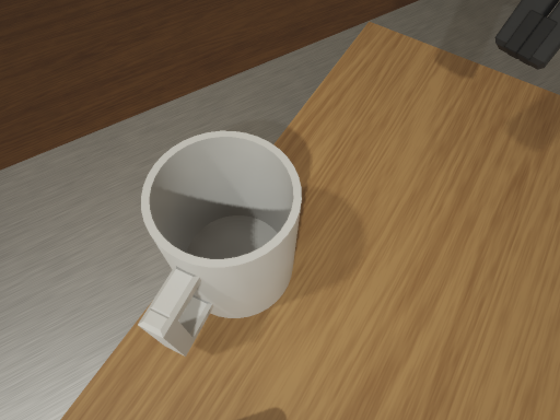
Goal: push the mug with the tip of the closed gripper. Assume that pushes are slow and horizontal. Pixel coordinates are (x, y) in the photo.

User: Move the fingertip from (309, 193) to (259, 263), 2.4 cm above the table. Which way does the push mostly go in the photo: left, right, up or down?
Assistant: down

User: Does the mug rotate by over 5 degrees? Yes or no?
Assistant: Yes
